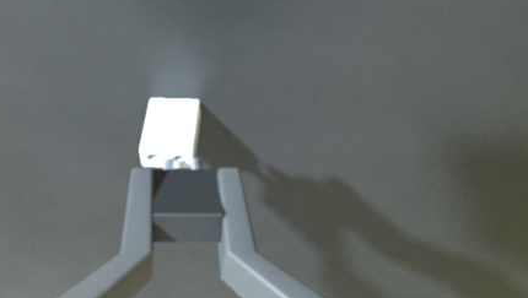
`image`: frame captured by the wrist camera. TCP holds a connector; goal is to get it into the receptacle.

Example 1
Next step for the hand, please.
Swing the connector's rear end 6° left and 19° to the far side, pivoting on its tip. Turn it 5° counterclockwise, as seen from its rear end. Move the connector 4.8 mm left and 2.9 mm to the far side. Then guide it straight in.
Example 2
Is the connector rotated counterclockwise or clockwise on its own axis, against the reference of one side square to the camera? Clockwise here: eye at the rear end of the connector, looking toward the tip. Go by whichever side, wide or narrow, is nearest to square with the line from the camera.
clockwise
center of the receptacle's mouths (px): (166, 159)
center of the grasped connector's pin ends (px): (182, 162)
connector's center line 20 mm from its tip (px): (185, 203)
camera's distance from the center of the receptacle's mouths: 17.1 cm
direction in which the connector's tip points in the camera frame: [0.00, -0.54, 0.84]
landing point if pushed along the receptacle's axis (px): (183, 155)
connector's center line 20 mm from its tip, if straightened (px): (174, 219)
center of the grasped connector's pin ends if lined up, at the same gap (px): (165, 166)
